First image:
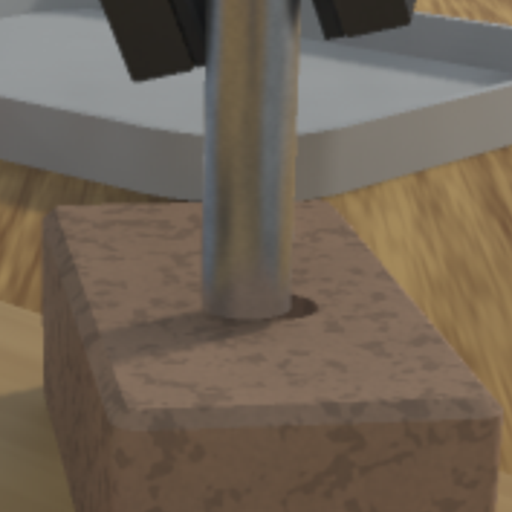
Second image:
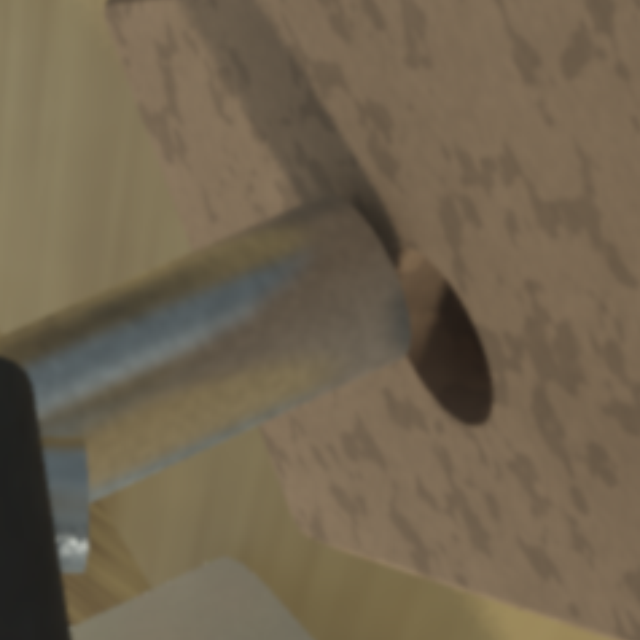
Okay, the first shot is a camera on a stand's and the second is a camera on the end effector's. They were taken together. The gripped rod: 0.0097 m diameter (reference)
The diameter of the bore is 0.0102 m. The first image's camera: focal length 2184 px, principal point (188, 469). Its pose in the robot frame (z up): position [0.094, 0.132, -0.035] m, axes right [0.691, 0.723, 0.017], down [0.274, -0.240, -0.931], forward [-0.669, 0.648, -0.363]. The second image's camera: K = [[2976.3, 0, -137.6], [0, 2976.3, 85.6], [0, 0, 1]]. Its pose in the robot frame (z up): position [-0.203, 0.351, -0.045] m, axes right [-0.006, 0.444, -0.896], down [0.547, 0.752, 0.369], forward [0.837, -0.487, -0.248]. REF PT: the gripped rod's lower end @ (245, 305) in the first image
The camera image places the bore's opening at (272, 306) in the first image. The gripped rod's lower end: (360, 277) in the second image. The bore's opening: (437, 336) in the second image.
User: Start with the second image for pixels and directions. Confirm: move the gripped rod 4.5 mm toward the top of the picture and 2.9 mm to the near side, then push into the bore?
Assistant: No. That move goes the wrong way. Move the gripped rod 4.5 mm toward the bottom of the picture and 2.9 mm to the near side. Then slide it straight in.
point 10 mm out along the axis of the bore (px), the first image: (275, 217)
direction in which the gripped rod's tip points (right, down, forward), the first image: [-0.02, 0.93, 0.36]
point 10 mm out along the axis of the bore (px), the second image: (272, 412)
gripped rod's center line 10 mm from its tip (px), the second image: (197, 350)
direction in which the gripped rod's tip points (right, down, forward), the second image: [0.90, -0.37, 0.25]
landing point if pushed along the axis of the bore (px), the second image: (381, 267)
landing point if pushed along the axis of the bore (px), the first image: (245, 317)
